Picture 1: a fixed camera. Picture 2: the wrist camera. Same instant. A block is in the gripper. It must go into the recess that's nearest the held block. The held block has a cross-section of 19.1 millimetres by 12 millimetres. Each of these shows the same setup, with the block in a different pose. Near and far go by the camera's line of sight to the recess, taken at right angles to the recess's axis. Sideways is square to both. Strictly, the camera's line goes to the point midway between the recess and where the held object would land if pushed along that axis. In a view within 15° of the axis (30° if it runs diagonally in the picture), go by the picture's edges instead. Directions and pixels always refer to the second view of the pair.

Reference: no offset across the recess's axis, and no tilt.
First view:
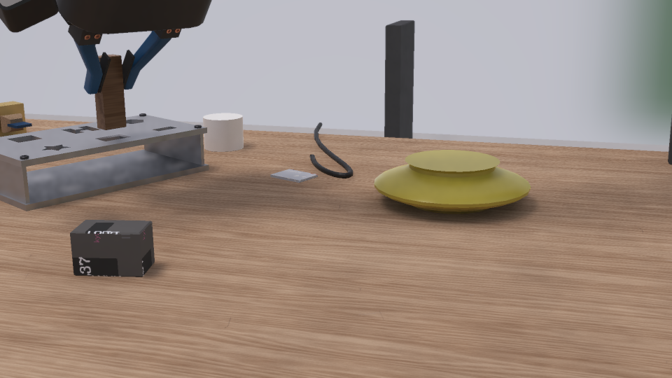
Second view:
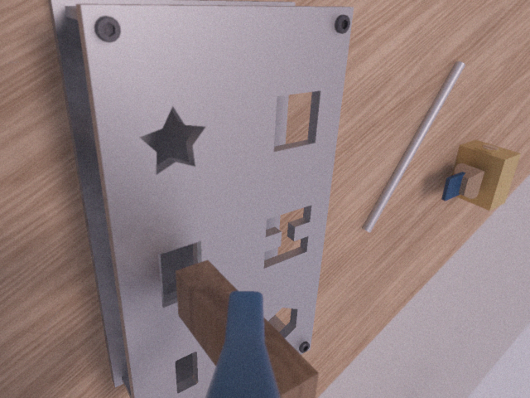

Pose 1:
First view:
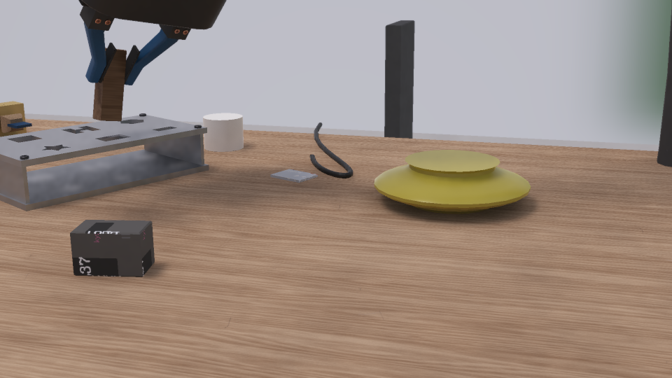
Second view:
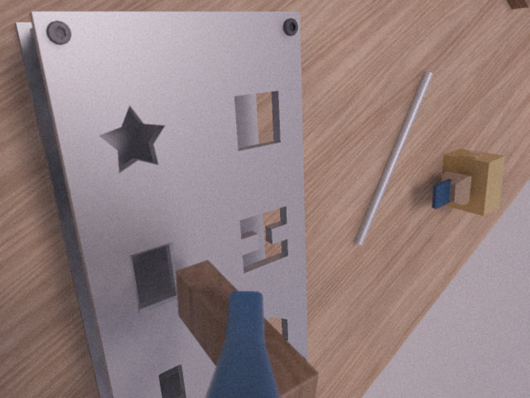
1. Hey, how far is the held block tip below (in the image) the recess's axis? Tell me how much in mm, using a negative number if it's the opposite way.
-6.2
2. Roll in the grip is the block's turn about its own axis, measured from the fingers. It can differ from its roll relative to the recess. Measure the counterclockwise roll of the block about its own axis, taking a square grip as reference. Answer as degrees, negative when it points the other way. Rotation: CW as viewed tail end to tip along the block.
0

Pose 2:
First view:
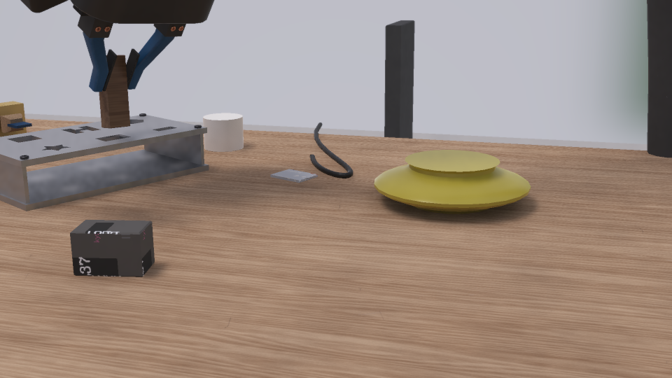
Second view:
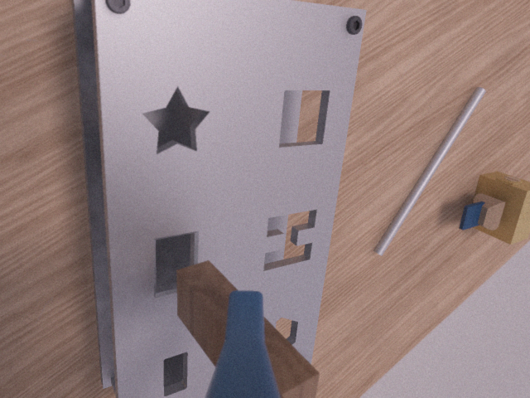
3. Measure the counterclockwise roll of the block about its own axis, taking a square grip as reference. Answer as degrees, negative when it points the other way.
-2

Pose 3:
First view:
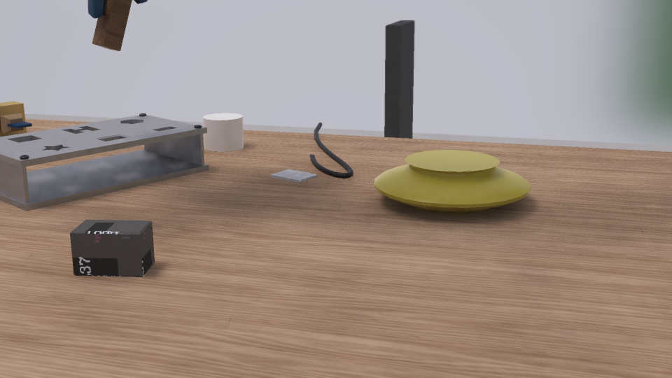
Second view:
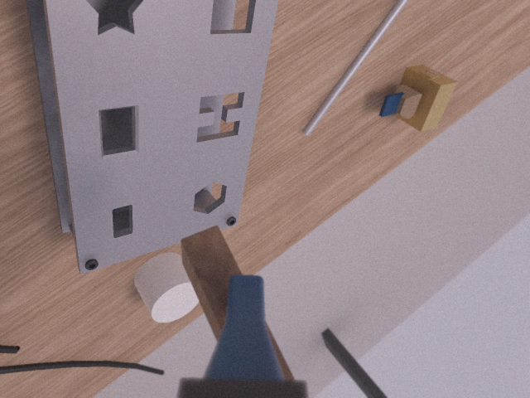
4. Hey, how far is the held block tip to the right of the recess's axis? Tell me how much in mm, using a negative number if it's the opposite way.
-0.6
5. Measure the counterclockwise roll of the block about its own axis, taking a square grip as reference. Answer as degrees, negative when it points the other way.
+13
